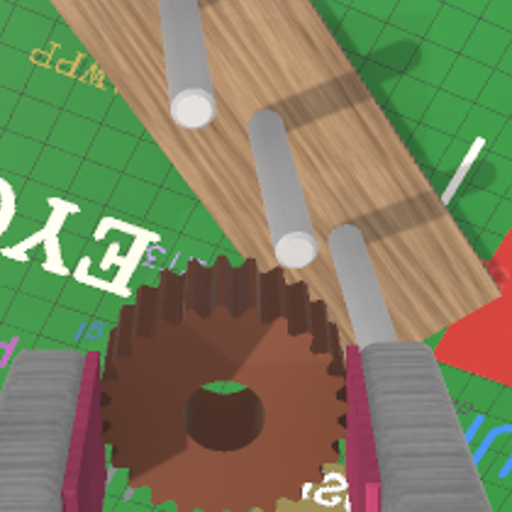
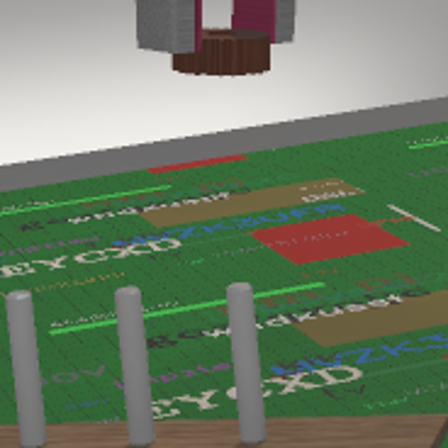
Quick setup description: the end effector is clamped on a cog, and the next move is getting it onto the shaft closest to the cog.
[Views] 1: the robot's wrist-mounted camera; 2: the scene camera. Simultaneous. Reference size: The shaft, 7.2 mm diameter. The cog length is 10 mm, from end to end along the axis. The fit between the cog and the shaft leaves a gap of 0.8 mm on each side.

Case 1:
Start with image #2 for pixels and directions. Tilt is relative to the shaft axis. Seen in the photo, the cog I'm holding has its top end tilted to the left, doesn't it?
No
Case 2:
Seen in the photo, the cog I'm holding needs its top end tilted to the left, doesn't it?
Yes
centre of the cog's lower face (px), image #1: [224, 360]
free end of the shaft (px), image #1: [193, 111]
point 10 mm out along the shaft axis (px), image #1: [198, 143]
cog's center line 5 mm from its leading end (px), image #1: [224, 388]
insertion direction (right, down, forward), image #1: [-0.11, -0.34, 0.93]
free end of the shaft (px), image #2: [238, 285]
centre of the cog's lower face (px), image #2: [220, 69]
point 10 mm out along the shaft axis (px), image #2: [235, 249]
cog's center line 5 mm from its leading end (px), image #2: [220, 51]
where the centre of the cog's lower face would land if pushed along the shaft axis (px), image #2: [241, 284]
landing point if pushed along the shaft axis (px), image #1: [189, 108]
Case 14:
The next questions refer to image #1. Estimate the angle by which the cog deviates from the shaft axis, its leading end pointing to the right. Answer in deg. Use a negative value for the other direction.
5
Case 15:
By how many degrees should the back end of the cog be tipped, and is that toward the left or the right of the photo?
5°, toward the right.
